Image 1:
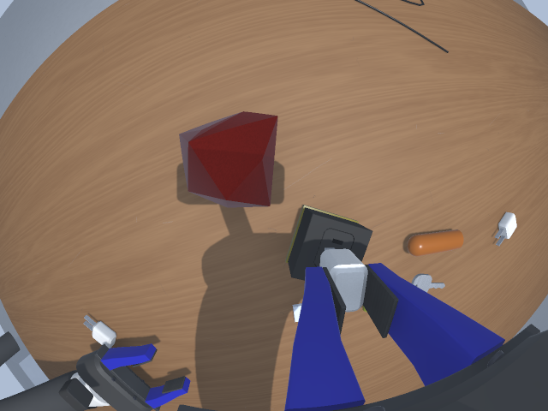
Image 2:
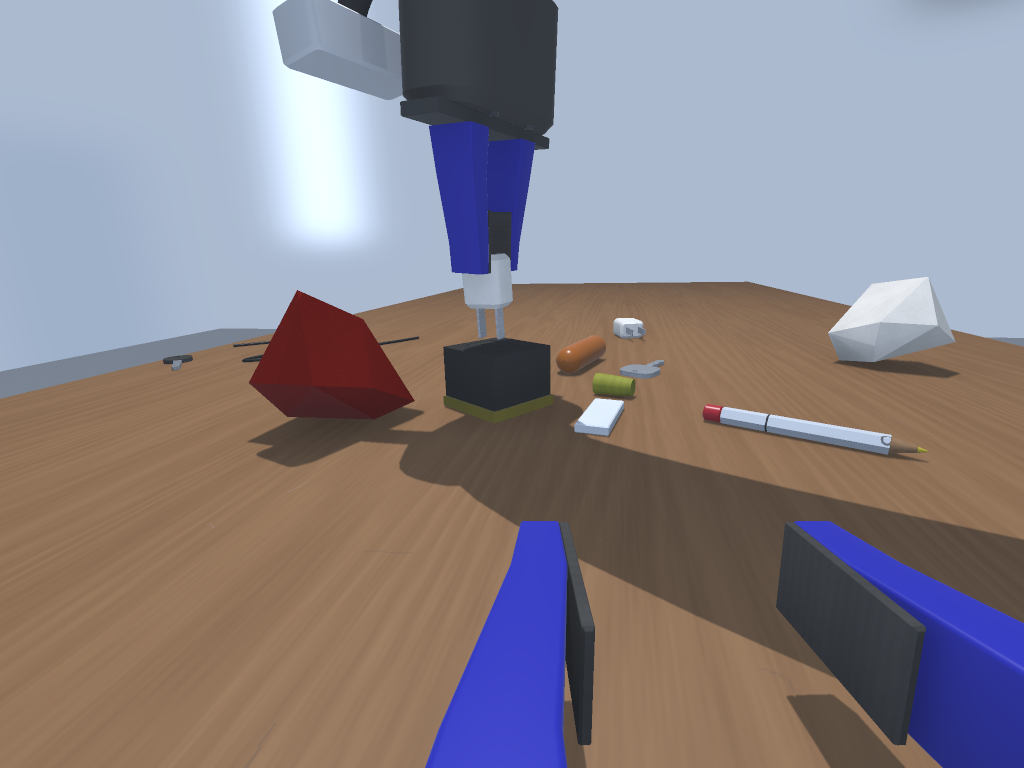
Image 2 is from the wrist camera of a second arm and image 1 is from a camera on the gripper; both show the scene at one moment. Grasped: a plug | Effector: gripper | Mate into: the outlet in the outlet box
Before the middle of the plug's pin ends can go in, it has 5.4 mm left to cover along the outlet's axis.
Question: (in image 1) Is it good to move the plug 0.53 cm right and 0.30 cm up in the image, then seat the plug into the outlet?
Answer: No. Swing the plug's back end 3 deg right, pivoting on its tip. Turn it 16 deg clockwise, as seen from its back end. Then make that move, and push it straight in.
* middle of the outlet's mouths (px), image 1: (334, 250)
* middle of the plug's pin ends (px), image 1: (328, 258)
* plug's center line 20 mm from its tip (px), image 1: (335, 269)
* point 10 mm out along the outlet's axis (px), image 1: (338, 255)
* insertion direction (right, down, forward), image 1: [-0.02, -0.12, 0.99]
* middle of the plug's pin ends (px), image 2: (491, 338)
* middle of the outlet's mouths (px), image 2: (492, 345)
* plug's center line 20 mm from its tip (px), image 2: (489, 303)
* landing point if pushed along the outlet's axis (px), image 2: (492, 347)
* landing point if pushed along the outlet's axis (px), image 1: (326, 255)

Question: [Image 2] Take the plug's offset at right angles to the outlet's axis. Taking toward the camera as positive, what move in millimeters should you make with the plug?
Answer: -6.1 mm

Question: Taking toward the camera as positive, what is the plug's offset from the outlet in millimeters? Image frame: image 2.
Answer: 6.1 mm
